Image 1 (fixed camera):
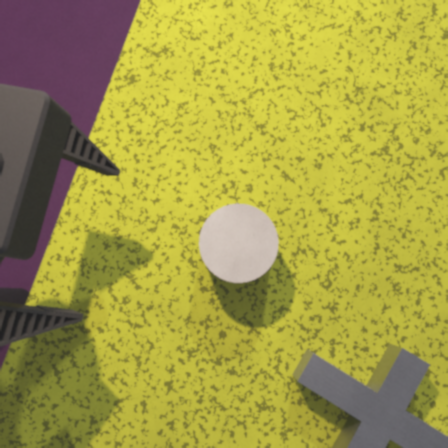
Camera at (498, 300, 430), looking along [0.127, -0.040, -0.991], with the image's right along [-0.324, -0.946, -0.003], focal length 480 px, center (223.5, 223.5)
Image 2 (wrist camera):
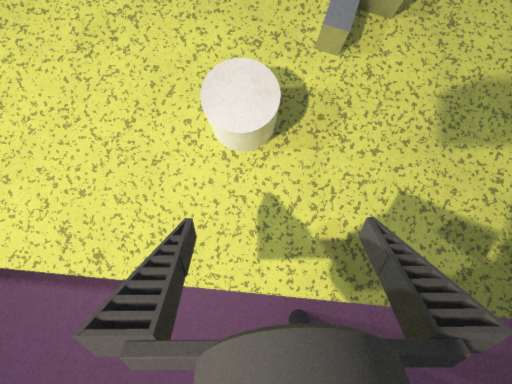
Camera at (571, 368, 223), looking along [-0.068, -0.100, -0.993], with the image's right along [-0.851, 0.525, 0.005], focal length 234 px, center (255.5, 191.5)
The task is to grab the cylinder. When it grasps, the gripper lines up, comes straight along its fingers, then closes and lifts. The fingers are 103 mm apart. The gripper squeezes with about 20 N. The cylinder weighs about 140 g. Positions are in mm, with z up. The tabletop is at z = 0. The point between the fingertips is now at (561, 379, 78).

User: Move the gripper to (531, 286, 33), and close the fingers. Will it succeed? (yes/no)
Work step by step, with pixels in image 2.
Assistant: Open fingertips: (184, 113) and (304, 113)
Their height above the table: 33 mm
Way in: clear.
The fingers overlap it by 28 mm from their tips.
Width at the pads: 62 mm
Once gripped, the pads press on it head-on.
Weight: about 140 g
Center of mass: (242, 109)
The pads can hold that.
Answer: yes
